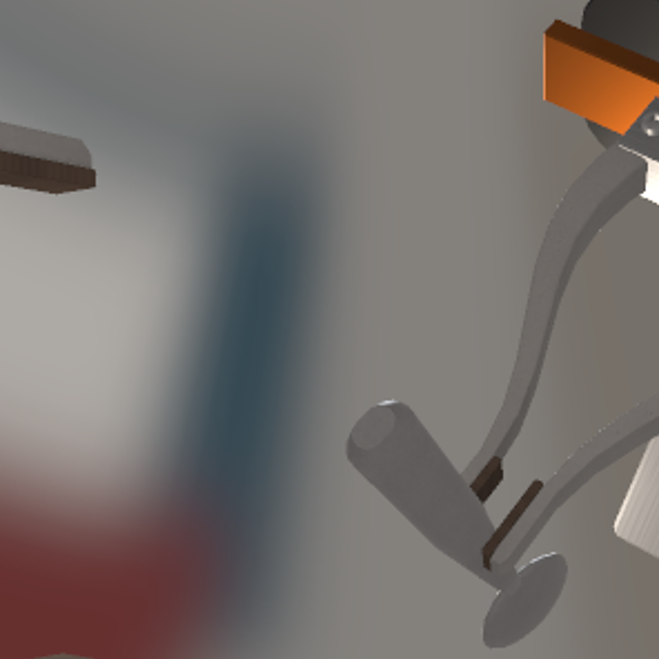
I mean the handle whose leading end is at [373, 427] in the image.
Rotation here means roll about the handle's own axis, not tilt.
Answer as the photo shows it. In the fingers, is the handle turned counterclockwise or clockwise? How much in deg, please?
clockwise, 9.8°
